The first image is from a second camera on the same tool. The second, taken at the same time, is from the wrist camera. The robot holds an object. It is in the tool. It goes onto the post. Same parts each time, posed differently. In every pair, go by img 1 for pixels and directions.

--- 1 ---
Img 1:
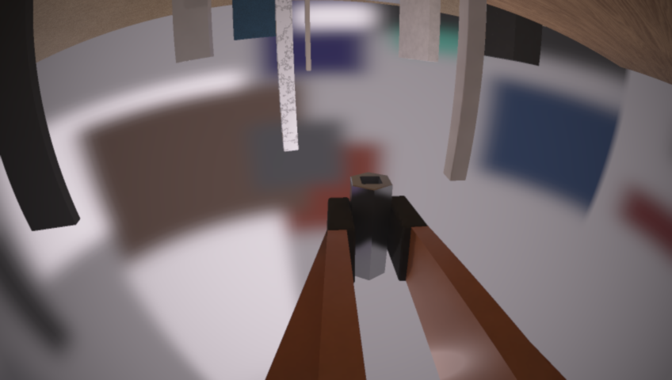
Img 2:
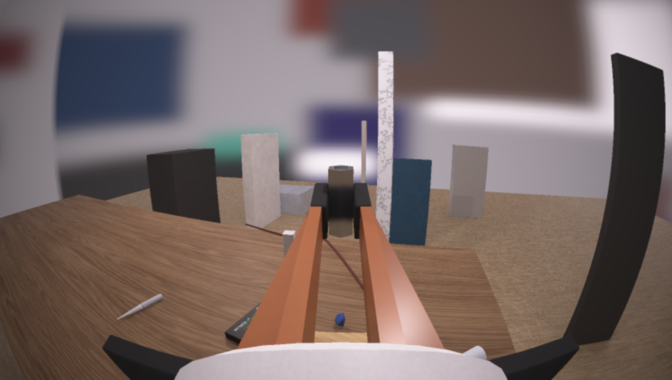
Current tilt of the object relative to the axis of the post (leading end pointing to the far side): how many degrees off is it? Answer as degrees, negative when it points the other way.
+4
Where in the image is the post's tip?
(454,176)
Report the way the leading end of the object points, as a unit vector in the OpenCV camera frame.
[-0.01, -0.91, -0.40]
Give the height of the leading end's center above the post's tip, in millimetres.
1

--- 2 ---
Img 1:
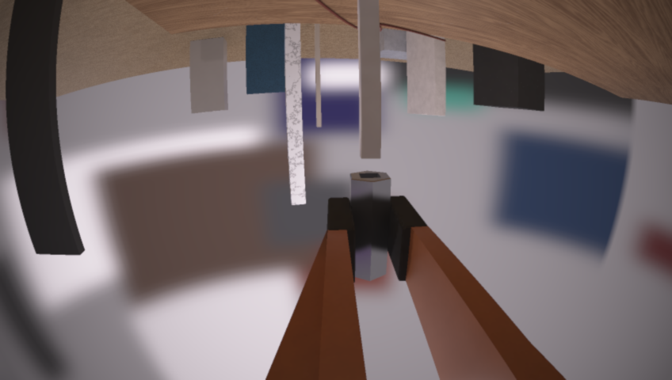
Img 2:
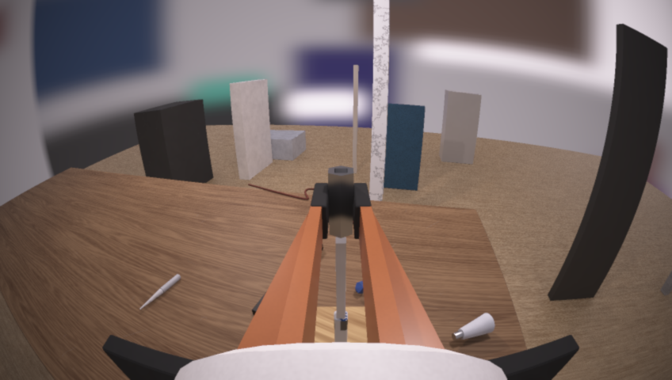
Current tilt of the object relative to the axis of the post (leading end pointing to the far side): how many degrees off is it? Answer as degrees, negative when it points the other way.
0
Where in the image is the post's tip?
(369,156)
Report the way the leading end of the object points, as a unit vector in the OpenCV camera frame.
[-0.02, -0.96, -0.28]
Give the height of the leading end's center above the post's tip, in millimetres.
6
